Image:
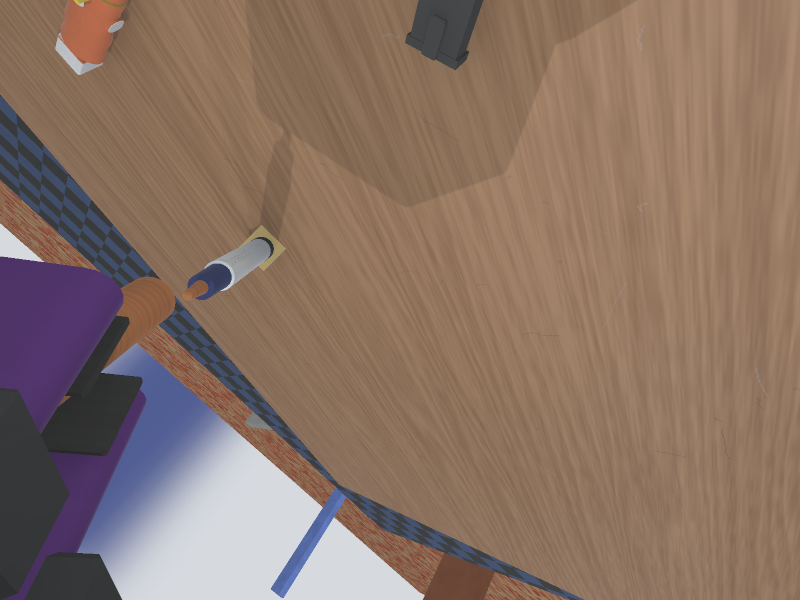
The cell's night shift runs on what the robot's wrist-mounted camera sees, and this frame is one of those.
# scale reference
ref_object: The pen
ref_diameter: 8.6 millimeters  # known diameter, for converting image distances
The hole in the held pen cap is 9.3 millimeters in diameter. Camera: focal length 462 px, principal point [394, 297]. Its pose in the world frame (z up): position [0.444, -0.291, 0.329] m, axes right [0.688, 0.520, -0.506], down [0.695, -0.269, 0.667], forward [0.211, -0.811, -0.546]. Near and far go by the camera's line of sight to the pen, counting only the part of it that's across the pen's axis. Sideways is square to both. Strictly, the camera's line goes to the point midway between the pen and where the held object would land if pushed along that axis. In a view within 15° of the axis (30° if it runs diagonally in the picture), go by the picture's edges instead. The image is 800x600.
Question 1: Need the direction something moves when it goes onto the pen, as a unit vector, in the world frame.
[0.00, -0.74, -0.67]
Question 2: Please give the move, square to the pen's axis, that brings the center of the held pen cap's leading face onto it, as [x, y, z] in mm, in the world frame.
[4.9, 2.3, -2.5]
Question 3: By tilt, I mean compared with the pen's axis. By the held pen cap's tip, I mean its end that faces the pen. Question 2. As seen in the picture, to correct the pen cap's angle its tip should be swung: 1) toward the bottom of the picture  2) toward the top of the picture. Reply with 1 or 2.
1
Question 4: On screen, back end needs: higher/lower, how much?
Higher, 2.7°
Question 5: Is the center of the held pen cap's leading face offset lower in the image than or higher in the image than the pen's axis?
higher
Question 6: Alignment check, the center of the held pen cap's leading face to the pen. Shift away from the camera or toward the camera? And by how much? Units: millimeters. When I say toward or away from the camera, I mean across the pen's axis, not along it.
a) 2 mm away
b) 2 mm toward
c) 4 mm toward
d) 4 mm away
c
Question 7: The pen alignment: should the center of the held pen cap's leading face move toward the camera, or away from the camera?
toward
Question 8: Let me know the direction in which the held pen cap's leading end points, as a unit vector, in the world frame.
[-0.04, -0.71, -0.70]
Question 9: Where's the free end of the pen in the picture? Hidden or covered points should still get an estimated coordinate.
[186, 296]
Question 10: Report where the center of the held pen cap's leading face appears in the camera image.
[151, 299]
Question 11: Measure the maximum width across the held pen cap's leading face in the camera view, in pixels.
50 px
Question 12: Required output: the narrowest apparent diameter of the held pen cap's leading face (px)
42 px
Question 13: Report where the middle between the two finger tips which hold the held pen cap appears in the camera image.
[73, 343]
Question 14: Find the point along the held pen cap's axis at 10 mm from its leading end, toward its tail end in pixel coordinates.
[132, 312]
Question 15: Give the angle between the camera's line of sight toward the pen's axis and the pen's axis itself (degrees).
25.8 degrees
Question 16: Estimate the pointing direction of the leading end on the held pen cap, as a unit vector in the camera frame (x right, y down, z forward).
[-0.04, -0.30, 0.95]
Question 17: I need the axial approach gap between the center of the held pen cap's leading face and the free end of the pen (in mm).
7 mm
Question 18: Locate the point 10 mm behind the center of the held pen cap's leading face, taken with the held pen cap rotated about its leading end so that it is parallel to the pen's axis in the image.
[131, 310]
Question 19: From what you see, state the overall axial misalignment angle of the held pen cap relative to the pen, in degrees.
3.1 degrees
